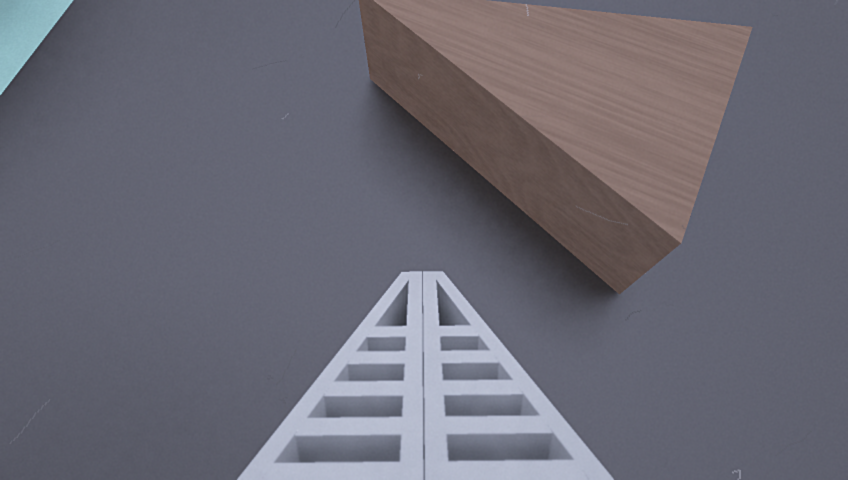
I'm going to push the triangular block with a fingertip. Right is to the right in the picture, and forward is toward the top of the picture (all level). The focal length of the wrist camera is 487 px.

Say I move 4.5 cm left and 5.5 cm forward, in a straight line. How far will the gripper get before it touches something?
All the way
